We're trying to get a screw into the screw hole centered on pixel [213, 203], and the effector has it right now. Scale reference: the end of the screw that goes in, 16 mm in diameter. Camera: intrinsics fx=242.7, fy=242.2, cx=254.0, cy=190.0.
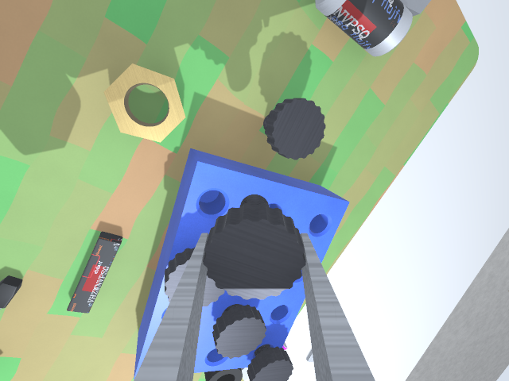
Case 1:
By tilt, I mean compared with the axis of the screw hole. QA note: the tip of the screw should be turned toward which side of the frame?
Left
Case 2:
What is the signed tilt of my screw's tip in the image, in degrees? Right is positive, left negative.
19.7°
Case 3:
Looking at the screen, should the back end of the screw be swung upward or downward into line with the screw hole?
upward
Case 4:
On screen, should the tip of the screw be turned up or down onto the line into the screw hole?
down
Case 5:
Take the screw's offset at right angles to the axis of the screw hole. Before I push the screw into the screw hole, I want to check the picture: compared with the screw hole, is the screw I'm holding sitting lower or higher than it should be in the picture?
higher
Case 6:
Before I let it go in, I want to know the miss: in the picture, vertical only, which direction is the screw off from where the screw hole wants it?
Up
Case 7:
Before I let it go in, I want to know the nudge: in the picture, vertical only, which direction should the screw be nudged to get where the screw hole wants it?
Down
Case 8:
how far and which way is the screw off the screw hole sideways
17.3 mm right
